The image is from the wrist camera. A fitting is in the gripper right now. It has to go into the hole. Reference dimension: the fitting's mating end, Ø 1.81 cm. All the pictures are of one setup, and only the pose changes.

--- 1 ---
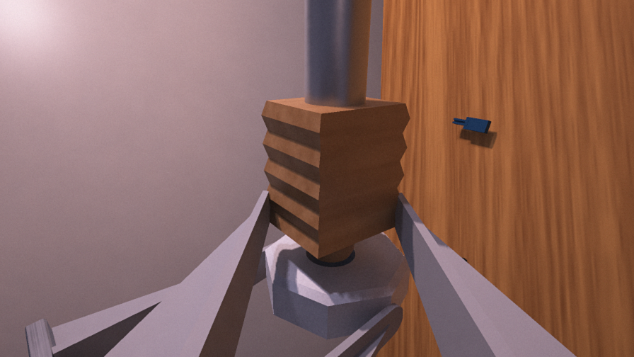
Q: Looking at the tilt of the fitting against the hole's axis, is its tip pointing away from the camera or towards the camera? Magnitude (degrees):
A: 0°
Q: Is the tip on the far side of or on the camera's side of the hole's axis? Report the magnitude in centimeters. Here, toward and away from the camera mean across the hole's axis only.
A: 0.0 cm
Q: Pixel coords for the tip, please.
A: (330, 251)
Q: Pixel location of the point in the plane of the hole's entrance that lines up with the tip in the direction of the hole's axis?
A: (330, 252)

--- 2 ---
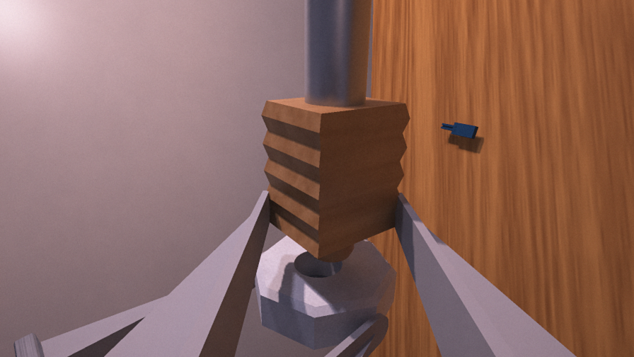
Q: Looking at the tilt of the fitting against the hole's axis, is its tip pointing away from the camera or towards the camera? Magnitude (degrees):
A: 0°
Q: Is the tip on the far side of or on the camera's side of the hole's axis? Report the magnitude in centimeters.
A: 0.1 cm to the camera's side
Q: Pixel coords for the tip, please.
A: (330, 251)
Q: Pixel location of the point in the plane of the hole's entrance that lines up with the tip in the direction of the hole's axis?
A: (330, 264)

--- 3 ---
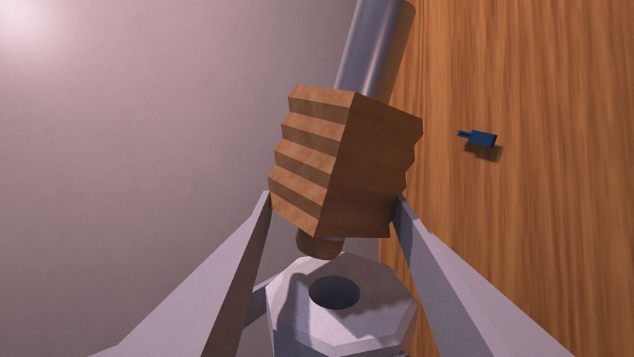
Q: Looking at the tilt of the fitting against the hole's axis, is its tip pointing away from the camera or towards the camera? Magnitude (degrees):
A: 13° towards
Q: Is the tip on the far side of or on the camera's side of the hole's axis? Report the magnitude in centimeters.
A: 0.7 cm to the far side
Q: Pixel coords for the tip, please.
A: (316, 251)
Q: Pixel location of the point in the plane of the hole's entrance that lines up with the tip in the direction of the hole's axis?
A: (316, 279)

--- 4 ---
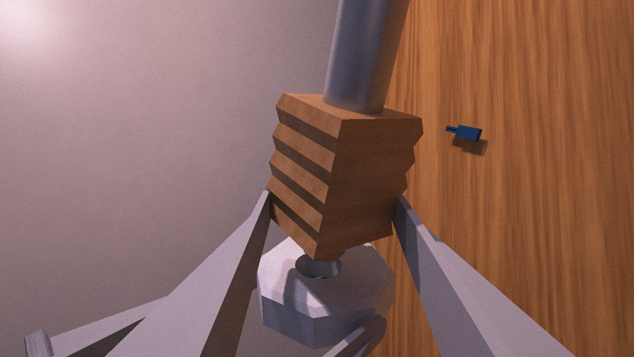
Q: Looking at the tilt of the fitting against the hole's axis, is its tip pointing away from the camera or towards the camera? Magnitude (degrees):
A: 3° away
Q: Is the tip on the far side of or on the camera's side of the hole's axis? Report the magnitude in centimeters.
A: 0.2 cm to the camera's side
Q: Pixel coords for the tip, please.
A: (322, 249)
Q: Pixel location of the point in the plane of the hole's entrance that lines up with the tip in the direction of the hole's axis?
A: (321, 267)

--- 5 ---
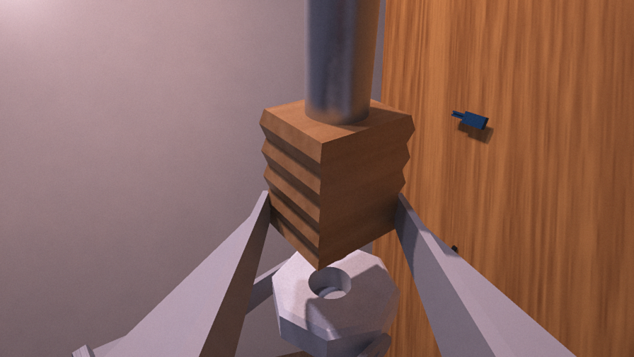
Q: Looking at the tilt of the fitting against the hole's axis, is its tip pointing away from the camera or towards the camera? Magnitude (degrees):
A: 3° away
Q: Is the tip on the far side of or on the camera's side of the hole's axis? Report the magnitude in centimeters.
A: 0.4 cm to the camera's side
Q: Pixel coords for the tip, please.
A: (330, 247)
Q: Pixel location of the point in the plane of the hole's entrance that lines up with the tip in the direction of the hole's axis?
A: (328, 288)

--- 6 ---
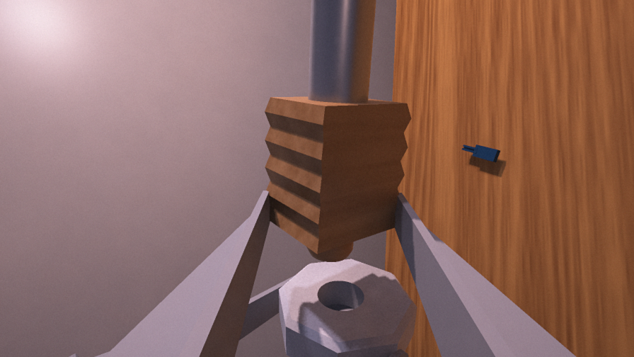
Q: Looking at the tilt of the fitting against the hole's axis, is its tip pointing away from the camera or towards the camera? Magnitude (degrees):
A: 3° towards
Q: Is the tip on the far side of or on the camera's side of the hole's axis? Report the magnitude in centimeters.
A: 0.2 cm to the camera's side
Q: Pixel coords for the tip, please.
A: (329, 251)
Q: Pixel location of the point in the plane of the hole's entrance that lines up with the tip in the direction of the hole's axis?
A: (327, 297)

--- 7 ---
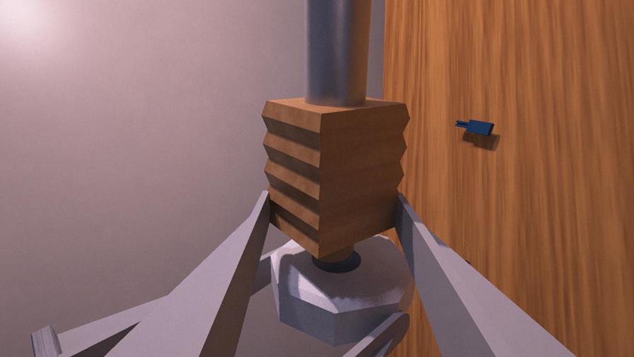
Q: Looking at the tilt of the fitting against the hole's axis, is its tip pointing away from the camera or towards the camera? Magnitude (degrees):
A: 0°
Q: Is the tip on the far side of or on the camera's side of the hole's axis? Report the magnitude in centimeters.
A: 0.1 cm to the far side
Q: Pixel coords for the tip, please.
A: (330, 251)
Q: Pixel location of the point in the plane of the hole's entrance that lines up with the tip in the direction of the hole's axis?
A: (330, 256)
